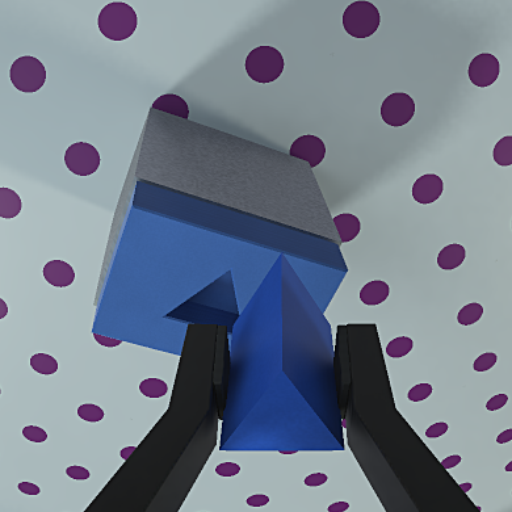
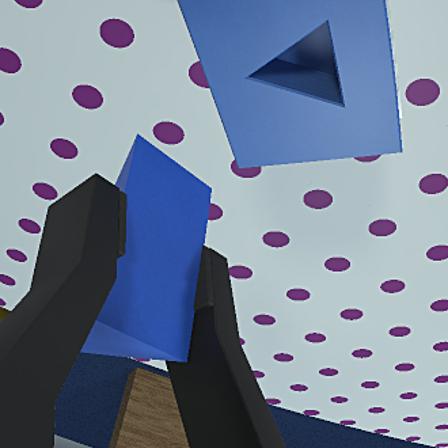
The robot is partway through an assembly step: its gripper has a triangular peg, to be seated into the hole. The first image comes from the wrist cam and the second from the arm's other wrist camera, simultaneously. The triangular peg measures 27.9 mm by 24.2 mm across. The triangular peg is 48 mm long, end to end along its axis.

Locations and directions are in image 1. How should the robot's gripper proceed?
Tilt the triangular peg's back end 7° to the right and 4° further from the camera, pivoting on its tip. Roll it 23° clockwise, as seen from its back end. Shift the triangular peg 21.8 mm to the left and 31.1 mm further from the camera. Then push it straight in.

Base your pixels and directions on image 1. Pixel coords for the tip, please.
[281, 302]

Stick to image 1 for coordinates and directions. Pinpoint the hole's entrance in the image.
[213, 309]

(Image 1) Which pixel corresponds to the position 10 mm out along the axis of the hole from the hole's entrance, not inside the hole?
[214, 326]

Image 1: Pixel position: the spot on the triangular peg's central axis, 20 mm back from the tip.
[281, 347]

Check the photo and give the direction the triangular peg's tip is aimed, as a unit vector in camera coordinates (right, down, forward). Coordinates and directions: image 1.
[0.01, -0.44, 0.90]

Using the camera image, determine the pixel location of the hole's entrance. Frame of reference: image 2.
[305, 70]

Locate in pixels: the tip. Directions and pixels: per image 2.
[154, 171]

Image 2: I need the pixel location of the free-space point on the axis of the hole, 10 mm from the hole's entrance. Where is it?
[305, 91]

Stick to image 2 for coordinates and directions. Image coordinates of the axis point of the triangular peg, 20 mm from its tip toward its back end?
[140, 239]

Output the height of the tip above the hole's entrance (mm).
41.2

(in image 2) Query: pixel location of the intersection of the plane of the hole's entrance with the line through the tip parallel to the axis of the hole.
[181, 72]

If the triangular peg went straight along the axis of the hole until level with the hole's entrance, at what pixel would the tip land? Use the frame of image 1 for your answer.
[266, 228]
